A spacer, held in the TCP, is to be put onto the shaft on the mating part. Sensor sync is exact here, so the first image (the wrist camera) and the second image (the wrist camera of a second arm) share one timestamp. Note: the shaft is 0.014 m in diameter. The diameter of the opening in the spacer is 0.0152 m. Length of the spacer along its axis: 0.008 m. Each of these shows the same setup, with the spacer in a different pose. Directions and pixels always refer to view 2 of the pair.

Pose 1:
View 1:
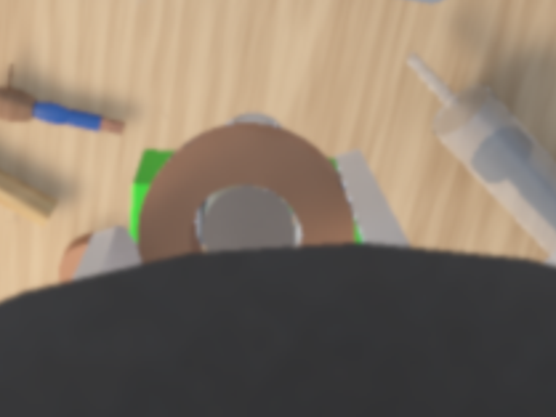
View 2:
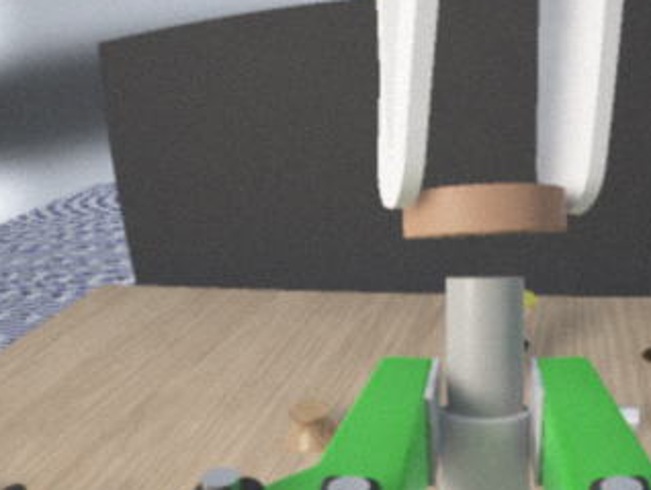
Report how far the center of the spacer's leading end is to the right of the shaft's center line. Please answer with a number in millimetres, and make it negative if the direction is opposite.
0

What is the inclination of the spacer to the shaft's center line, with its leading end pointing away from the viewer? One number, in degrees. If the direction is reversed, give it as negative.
+1

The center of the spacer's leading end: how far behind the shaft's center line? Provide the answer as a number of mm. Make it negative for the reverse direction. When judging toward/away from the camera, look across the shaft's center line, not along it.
+3

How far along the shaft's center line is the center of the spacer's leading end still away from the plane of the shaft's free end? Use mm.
8 mm

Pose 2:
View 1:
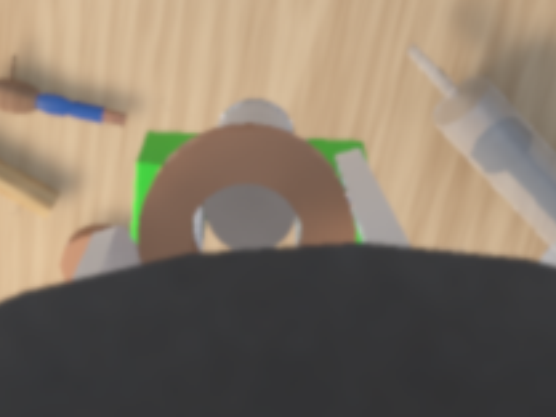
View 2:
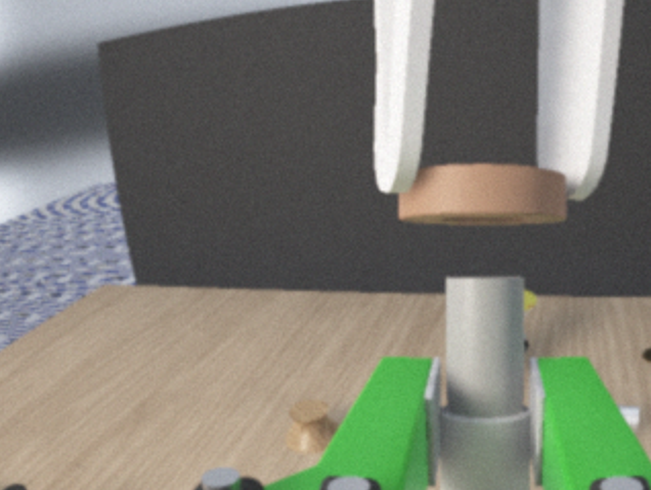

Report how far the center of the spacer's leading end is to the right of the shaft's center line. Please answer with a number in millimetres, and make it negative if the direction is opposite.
0

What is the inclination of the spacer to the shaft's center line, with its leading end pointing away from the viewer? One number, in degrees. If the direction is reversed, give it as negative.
0

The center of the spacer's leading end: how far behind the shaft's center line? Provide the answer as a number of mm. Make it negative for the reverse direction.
0

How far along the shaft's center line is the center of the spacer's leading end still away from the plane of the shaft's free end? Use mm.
10 mm

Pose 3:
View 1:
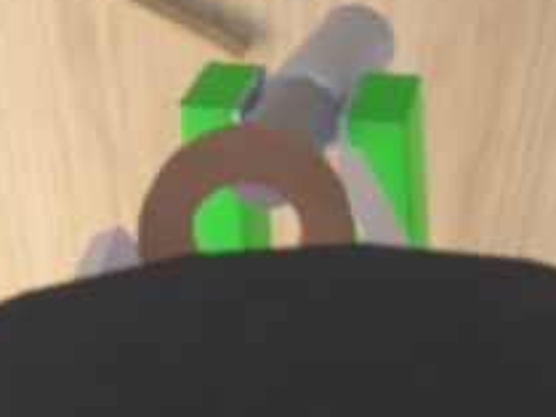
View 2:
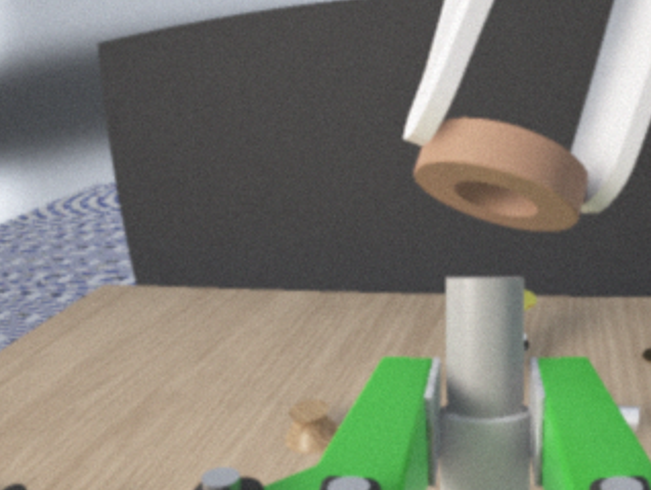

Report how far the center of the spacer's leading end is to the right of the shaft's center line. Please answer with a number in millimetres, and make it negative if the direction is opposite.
+2

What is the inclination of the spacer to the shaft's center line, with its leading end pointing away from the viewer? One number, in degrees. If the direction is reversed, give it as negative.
-13

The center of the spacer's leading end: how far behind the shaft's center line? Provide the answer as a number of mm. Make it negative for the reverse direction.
-3

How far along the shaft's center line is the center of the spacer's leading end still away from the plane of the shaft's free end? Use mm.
14 mm

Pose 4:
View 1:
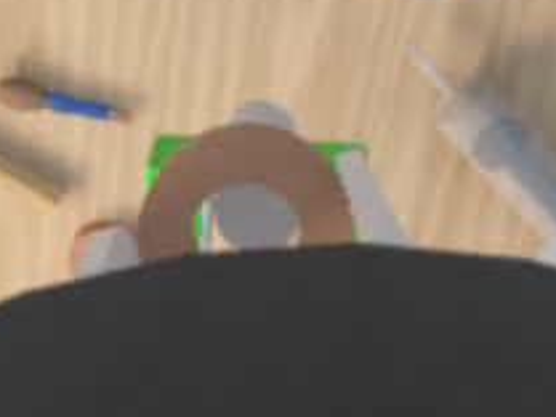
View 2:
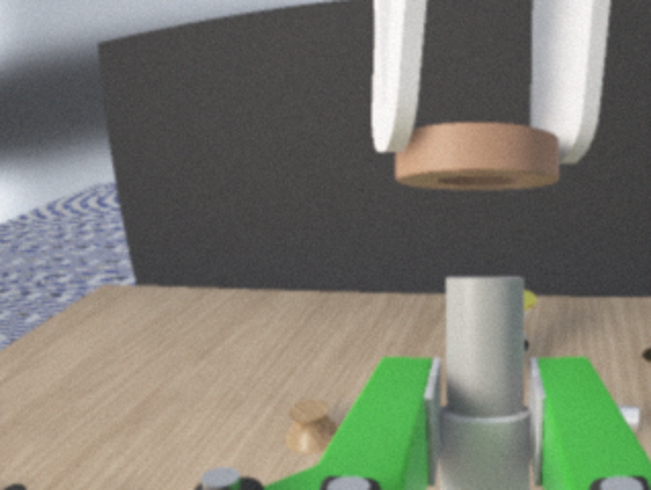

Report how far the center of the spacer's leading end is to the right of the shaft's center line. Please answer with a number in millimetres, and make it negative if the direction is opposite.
-1

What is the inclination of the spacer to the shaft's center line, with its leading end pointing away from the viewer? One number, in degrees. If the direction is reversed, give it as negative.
0

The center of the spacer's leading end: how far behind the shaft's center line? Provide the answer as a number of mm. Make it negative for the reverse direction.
+2

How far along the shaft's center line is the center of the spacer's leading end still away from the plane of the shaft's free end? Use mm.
18 mm
